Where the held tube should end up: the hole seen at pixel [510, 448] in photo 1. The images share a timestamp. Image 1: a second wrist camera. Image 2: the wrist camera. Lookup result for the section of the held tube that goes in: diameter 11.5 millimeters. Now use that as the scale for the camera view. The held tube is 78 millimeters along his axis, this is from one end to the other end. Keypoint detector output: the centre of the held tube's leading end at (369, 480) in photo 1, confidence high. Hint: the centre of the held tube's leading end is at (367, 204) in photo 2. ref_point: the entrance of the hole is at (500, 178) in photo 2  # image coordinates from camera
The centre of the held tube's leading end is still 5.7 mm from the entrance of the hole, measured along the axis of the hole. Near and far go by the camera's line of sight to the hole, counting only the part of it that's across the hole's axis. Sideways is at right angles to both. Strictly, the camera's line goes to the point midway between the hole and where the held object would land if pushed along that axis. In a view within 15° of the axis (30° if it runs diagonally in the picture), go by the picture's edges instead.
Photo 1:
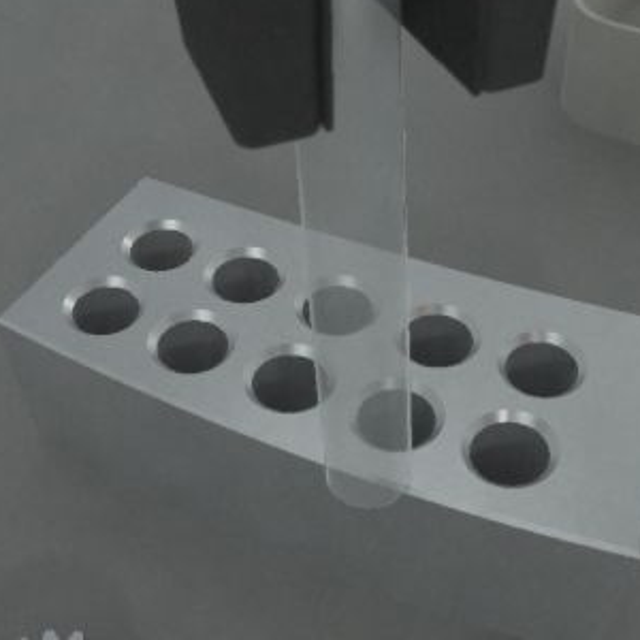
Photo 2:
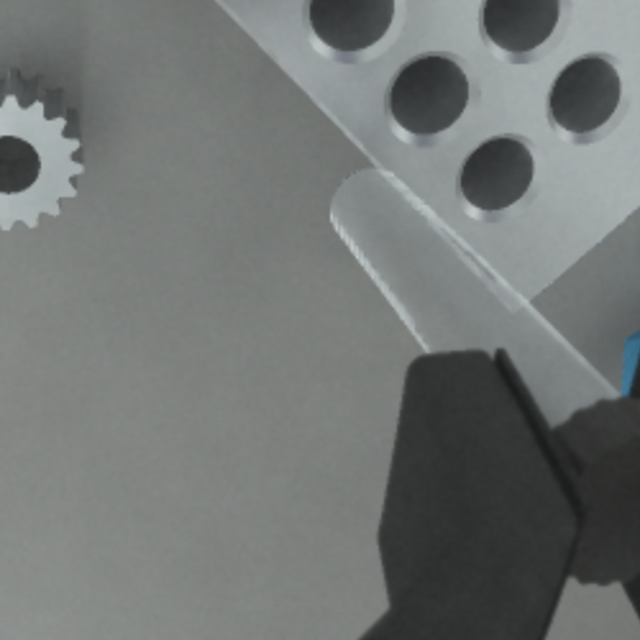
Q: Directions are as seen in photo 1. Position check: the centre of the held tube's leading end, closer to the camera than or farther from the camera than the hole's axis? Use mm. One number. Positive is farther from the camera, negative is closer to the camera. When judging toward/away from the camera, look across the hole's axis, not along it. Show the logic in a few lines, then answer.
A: Photo 1: tip at (369, 480), hole at (510, 448)
Photo 2: tip at (367, 204), hole at (500, 178)
Let g be the gap along the axis, d the offset away from photo 1's camera, and s the offset to the right in photo 1
s ≈ -19.1 mm
In photo 1 it looks -8.2 mm out along the axis: 0.59 g + 0.8 d + 0.09 s = -8.2
In photo 2 it looks -9.1 mm out along the axis: 0.57 g - 0.23 d + 0.79 s = -9.1
Solving: g = 5.6 mm, d = -12.2 mm
Answer: -12.2
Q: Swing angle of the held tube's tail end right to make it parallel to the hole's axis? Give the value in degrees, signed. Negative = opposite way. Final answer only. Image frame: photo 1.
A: +4
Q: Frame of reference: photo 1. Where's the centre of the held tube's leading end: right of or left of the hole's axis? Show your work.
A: Tip at (369, 480), hole at (510, 448)
Gap along the axis ≈ 5.7 mm
Pushed straight in, it lands at (369, 502)
Its miss has a component of 134.1 px left
Scale that way ≈ 7.0 px/mm
Offset = 134.1 / 7.0 = 19.2 mm
Answer: Left
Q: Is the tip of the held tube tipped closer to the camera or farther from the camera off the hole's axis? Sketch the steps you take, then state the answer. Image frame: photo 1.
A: If it were straight, the held tube would be seen about 33° from end-on
It's seen about 43° from end-on
Its tail end leans 43 - 33 = 10° farther from the camera, so its tip points closer to the camera
Answer: Closer
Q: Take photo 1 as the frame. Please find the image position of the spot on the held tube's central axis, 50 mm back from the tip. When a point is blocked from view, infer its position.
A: (350, 156)
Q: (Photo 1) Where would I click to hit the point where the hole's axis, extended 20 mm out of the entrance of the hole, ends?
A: (528, 362)
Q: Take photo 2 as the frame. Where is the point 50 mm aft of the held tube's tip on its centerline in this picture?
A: (503, 359)
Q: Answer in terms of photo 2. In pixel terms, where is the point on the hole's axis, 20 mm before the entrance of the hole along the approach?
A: (551, 244)
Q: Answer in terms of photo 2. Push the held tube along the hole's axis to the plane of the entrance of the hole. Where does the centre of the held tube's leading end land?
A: (357, 186)
